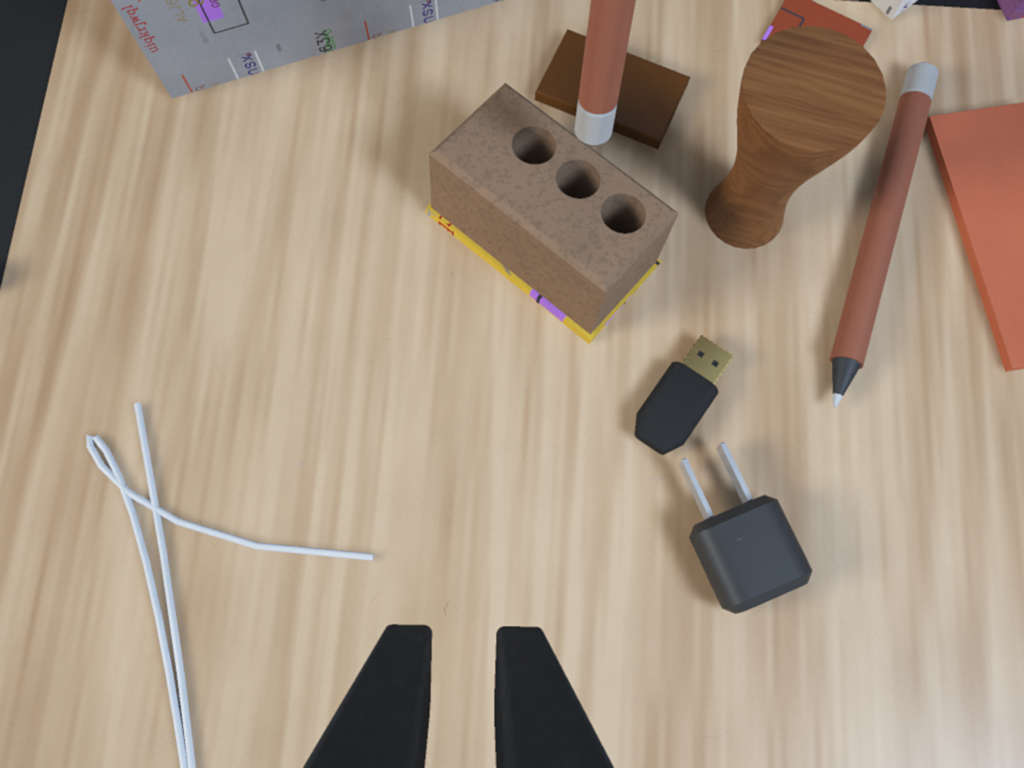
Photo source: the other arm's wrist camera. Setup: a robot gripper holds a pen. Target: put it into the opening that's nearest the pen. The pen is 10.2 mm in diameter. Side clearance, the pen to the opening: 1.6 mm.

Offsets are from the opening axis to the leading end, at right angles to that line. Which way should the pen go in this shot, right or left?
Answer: It should go left.
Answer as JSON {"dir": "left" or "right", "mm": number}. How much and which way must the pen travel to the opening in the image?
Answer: {"dir": "left", "mm": 0.9}
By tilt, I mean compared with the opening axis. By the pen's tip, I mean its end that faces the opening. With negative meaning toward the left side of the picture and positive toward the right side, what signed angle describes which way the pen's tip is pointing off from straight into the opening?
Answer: +3.5°
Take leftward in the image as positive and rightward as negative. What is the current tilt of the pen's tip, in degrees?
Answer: -3.5°
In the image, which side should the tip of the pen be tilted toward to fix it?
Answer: Left
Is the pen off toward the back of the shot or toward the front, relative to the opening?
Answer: Toward the back
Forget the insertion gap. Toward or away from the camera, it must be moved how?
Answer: Toward the camera
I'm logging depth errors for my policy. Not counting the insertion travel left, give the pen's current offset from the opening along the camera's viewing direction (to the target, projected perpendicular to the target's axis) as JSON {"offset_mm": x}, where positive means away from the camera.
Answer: {"offset_mm": 1.1}
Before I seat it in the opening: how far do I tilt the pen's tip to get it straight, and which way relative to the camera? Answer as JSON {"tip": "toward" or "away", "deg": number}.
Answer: {"tip": "away", "deg": 5.7}
